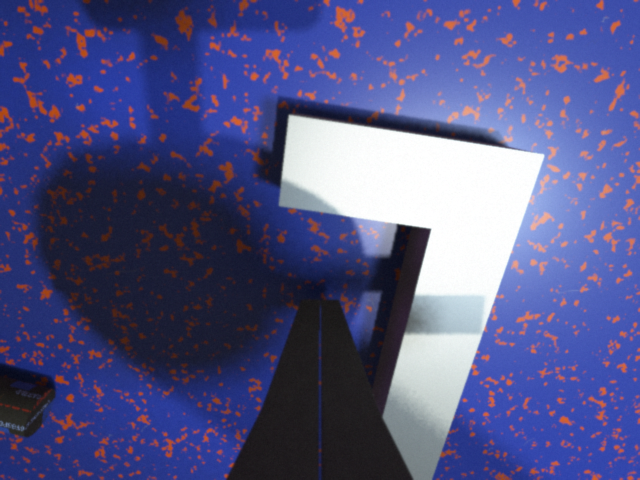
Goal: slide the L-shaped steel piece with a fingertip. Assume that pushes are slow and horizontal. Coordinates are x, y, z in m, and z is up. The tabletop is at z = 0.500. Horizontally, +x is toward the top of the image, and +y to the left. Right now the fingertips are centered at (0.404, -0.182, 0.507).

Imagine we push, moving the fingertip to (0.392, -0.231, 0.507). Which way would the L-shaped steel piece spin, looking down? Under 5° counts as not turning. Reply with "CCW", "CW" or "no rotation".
CCW

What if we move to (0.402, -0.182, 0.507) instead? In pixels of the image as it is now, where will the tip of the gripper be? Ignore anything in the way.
(320, 314)

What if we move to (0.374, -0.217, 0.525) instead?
(435, 427)

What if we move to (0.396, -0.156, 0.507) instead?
(241, 330)

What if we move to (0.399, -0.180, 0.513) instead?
(315, 333)
